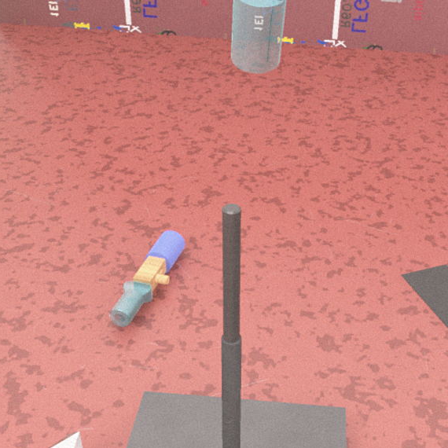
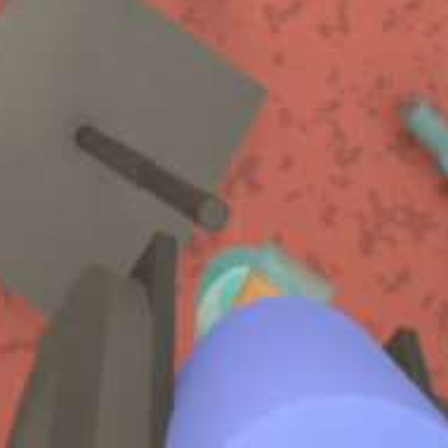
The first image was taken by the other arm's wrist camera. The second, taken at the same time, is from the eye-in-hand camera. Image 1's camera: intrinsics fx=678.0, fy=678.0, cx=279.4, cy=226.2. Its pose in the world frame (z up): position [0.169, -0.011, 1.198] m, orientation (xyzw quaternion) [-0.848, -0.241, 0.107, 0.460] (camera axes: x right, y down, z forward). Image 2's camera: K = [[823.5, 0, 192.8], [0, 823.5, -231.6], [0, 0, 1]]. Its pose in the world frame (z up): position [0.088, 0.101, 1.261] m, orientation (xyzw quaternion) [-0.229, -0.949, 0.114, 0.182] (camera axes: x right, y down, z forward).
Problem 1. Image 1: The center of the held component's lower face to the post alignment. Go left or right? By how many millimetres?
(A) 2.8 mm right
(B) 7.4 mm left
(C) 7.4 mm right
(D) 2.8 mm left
B

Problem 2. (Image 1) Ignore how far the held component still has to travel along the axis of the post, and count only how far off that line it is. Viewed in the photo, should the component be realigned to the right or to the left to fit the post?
Left

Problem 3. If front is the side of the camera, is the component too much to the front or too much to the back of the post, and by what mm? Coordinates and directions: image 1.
Too much to the front, 14.4 mm.

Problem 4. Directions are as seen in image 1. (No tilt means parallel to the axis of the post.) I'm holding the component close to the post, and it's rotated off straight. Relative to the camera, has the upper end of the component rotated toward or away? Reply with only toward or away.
toward

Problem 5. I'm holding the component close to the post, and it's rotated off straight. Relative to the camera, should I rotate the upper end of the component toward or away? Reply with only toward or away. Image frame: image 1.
away
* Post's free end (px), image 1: (231,207)
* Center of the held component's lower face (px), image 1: (255,58)
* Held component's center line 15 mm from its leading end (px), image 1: (258,15)
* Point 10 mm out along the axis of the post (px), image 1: (231,184)
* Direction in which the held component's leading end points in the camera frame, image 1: [-0.09, 0.62, 0.78]
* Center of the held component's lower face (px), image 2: (243,301)
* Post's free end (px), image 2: (214,216)
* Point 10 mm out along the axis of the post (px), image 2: (229,225)
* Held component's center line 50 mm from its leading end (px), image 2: (273,394)
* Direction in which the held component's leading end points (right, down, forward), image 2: [0.00, 0.41, 0.91]
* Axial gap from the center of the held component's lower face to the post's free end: 62.3 mm
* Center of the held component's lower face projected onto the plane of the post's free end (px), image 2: (144,220)
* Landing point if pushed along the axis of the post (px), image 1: (251,229)
